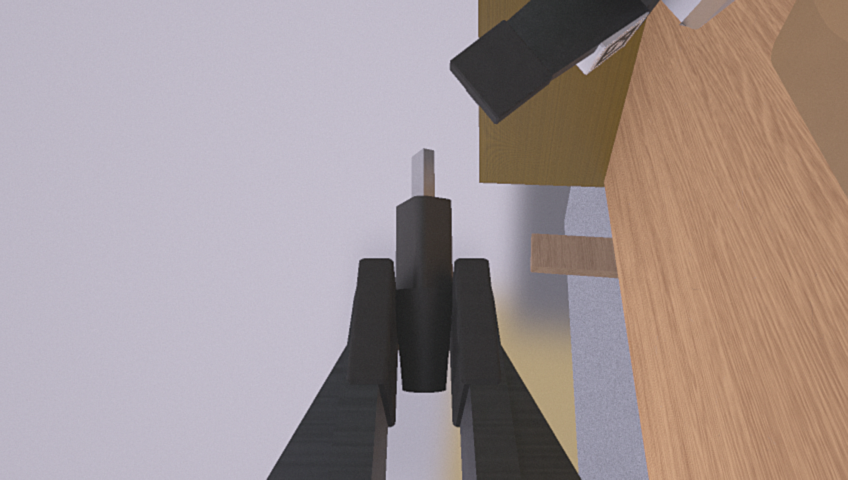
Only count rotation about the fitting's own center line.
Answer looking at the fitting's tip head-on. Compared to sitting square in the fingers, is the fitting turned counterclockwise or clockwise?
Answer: counterclockwise
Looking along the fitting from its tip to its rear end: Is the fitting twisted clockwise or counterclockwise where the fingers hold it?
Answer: counterclockwise
